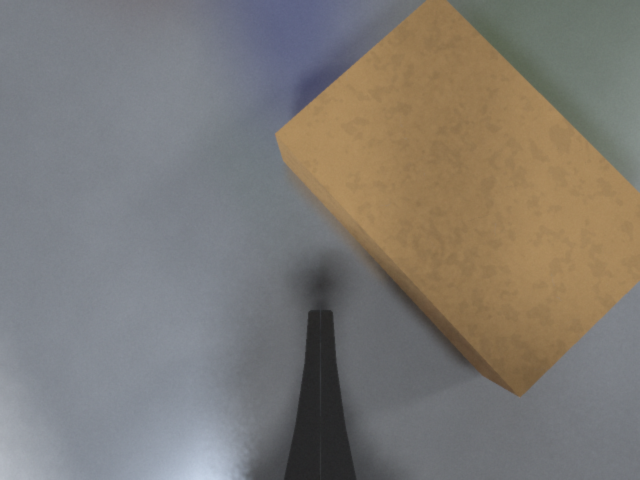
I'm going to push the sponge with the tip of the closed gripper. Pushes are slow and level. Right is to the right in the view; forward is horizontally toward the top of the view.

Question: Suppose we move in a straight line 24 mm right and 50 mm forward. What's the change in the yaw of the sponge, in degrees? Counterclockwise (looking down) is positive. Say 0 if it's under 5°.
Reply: -26
